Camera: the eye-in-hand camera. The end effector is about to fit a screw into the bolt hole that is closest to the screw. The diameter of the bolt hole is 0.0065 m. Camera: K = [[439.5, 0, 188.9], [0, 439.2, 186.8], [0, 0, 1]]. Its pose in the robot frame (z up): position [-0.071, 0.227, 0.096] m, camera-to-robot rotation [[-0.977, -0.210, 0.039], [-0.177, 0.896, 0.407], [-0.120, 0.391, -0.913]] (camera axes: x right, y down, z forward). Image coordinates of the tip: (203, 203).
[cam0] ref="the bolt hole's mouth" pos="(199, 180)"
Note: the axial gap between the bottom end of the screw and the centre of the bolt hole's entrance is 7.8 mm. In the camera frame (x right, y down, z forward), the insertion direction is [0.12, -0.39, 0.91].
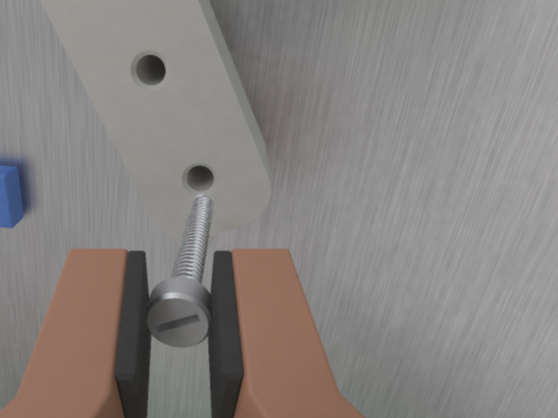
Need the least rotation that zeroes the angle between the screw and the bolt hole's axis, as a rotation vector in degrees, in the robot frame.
[0, 0, 0]
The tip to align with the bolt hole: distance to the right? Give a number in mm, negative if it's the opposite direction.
-2
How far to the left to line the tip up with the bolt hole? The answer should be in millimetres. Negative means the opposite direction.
2
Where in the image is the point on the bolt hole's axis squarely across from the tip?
(196, 193)
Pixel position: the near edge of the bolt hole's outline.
(202, 167)
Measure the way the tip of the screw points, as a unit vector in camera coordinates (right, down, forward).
[0.12, -0.39, 0.91]
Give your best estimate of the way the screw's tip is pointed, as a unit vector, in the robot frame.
[0.00, 0.00, -1.00]
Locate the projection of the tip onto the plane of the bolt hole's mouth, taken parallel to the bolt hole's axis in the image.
(206, 189)
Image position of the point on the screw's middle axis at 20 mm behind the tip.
(192, 251)
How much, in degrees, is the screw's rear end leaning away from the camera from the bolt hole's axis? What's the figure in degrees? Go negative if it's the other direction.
0
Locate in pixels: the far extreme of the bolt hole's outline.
(196, 192)
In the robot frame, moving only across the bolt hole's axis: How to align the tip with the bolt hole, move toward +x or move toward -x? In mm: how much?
2 mm +x
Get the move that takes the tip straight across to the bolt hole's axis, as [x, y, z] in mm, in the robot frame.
[1.9, -2.0, 0.0]
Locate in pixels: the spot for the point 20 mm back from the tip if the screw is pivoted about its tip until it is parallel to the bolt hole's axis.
(192, 251)
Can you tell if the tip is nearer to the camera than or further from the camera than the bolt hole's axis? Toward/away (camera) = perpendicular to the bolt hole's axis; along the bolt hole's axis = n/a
further
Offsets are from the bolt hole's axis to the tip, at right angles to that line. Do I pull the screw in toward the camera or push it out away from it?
Pull it in toward the camera, 2 mm.
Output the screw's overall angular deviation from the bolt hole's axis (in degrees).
0
